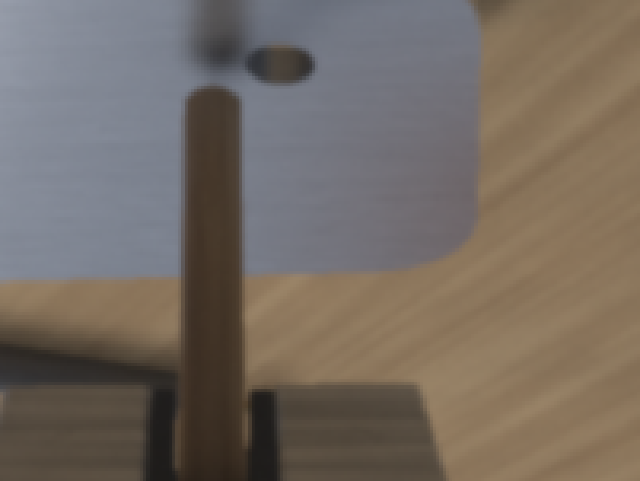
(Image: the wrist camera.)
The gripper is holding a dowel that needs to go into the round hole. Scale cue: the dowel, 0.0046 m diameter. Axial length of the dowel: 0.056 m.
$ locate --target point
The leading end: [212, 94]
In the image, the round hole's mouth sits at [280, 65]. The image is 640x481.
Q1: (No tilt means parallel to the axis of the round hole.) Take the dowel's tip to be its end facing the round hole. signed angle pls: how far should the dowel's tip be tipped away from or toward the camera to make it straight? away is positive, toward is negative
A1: +4°

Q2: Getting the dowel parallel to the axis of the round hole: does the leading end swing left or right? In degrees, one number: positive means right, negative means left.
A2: 2

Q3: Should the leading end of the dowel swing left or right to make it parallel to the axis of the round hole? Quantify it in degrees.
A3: right, 2°

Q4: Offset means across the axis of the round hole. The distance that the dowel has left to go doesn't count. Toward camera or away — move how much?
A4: 2.1 mm toward the camera.

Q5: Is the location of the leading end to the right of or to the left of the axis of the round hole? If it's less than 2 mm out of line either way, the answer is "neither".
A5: left

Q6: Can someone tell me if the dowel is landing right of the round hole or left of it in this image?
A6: It's landing left of it.
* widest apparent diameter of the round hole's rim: 70 px
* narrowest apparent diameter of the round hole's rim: 40 px
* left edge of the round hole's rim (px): [245, 63]
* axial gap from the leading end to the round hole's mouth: 1.7 mm
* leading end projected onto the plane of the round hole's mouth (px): [213, 77]
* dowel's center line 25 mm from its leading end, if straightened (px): [197, 407]
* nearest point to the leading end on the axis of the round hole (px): [280, 82]
